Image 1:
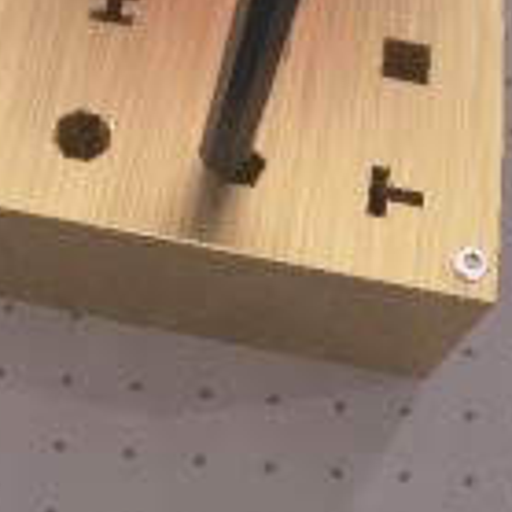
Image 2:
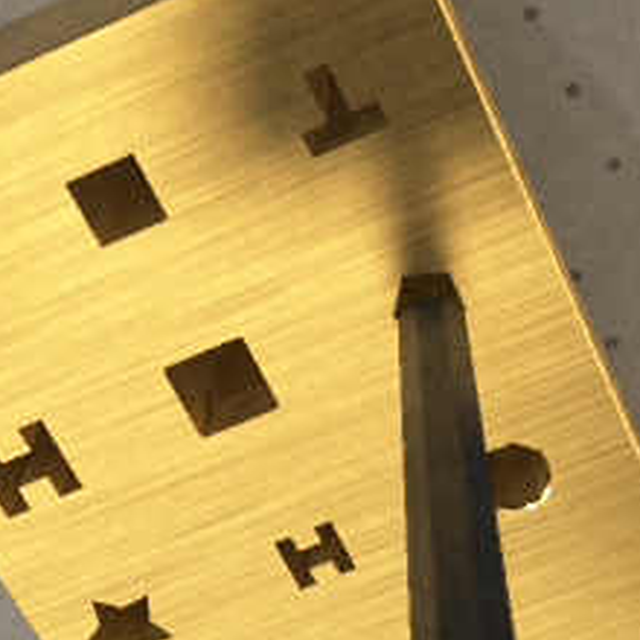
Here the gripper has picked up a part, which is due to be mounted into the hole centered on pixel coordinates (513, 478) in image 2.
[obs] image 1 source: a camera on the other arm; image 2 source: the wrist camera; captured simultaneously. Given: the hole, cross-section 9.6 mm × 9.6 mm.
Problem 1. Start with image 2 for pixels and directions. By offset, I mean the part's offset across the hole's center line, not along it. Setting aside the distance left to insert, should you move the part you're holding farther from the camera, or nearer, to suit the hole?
Farther

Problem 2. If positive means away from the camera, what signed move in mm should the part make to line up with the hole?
+24 mm

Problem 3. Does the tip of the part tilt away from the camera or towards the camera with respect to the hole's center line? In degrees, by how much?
1.4° away
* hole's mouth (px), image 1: (83, 134)
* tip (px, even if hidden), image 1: (224, 155)
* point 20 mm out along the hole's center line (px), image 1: (83, 71)
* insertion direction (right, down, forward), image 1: [0.01, 0.44, 0.90]
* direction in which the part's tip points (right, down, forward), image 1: [-0.02, 0.44, 0.90]
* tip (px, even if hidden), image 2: (433, 328)
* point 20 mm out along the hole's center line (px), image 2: (533, 575)
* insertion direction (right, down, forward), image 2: [-0.01, -0.36, 0.93]
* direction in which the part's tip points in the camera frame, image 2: [0.01, -0.34, 0.94]
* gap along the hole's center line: 1 mm
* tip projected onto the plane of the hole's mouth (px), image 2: (432, 326)
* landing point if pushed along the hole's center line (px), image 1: (223, 157)
